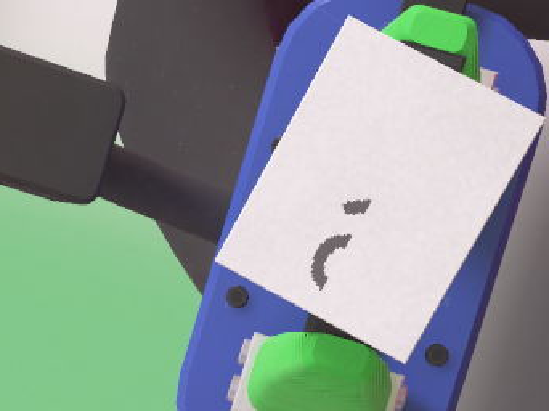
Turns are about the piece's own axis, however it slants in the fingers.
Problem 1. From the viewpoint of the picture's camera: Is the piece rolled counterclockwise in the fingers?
No

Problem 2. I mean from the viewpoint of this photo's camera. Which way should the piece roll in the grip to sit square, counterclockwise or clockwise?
Counterclockwise

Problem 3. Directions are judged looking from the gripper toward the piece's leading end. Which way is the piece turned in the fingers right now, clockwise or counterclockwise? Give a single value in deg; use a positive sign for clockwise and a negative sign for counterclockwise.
-12
